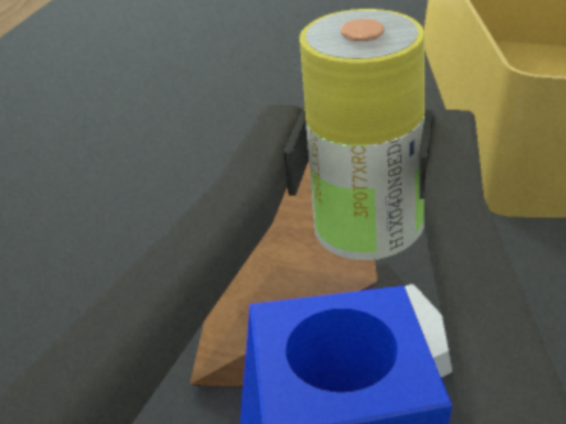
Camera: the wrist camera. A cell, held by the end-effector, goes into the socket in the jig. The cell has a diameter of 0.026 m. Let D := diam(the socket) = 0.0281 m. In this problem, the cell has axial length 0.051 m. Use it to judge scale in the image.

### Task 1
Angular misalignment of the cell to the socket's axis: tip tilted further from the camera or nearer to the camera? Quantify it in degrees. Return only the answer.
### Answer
further, 6 degrees
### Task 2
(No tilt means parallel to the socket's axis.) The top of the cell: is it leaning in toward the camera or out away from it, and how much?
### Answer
In toward the camera, 6 degrees
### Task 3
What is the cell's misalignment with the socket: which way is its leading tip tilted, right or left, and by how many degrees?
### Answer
Right, 8 degrees
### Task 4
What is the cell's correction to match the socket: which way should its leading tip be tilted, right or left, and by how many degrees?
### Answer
Left, 8 degrees
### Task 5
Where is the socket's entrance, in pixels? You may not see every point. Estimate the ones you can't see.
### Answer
(342, 347)
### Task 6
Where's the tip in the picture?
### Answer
(370, 222)
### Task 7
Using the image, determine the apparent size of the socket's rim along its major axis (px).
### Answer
112 px
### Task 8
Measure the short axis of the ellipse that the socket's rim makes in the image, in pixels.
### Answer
84 px
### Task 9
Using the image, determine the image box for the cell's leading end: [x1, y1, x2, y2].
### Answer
[314, 187, 424, 261]
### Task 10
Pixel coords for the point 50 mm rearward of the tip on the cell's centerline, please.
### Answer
(362, 32)
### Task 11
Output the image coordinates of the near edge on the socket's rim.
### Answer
(336, 392)
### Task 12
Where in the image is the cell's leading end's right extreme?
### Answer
(424, 221)
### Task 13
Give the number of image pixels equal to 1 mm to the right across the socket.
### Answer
4.0
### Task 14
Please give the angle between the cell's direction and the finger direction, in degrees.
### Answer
90 degrees
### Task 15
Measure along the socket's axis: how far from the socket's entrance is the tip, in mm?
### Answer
37 mm
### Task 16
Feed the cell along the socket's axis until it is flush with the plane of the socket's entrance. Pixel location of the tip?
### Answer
(353, 349)
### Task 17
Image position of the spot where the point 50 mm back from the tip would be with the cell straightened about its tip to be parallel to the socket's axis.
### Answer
(395, 25)
